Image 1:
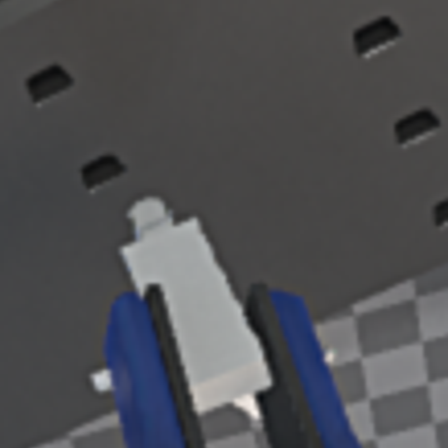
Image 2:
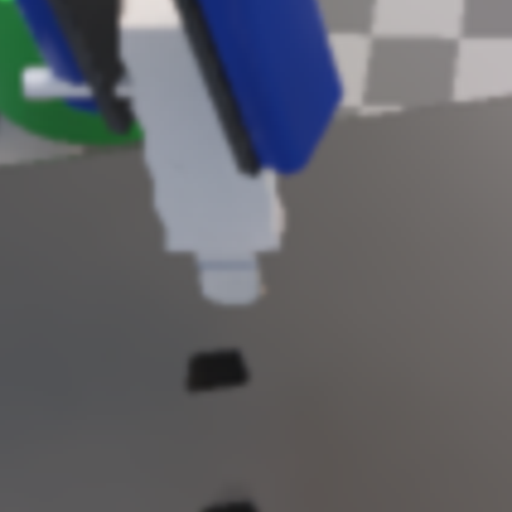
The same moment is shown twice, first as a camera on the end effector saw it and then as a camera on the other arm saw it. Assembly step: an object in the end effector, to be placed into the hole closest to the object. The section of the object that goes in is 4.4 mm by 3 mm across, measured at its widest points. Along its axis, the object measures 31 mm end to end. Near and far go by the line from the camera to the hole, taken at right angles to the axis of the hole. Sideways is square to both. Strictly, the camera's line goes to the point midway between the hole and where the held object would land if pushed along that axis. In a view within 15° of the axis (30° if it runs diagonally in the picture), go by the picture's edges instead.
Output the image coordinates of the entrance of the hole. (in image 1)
[102, 171]
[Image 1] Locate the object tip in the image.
[144, 206]
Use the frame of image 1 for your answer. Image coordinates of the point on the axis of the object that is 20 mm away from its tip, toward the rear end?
[195, 316]
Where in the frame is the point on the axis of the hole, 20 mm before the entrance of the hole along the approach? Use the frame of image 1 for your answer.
[139, 283]
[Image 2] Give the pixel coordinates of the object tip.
[236, 295]
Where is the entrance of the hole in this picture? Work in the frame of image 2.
[216, 369]
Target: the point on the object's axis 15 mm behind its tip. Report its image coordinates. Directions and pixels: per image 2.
[212, 166]
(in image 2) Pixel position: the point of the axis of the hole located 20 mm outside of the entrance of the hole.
[167, 222]
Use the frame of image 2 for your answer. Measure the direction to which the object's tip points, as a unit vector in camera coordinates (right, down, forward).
[-0.02, 0.54, 0.84]
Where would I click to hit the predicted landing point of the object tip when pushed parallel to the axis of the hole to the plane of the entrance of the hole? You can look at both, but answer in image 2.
[256, 360]
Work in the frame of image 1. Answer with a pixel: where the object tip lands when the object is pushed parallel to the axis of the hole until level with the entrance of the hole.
[126, 156]
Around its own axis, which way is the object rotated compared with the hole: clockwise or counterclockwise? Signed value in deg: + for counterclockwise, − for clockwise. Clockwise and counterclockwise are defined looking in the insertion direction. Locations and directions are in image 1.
-7
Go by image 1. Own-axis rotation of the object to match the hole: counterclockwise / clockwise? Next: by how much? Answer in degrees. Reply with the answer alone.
7° counterclockwise
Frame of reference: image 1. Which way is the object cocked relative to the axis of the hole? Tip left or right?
Left
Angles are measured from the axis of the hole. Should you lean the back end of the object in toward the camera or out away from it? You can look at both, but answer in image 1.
away
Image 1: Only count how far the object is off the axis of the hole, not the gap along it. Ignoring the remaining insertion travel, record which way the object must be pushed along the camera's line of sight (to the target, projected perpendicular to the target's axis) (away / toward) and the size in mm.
Away, 0.8 mm
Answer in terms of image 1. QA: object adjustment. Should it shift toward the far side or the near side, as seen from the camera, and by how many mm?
Far side, 0.8 mm
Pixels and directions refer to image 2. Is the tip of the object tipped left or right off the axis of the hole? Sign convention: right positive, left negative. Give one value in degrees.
-4
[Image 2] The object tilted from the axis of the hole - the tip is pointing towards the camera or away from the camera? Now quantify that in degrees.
2° towards
